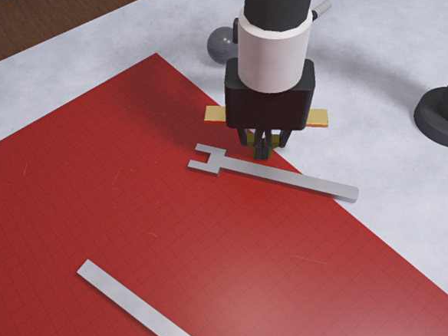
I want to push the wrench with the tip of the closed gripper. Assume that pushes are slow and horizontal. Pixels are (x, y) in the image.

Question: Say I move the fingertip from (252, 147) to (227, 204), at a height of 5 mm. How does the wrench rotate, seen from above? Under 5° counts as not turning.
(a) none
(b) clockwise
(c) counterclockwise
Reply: c
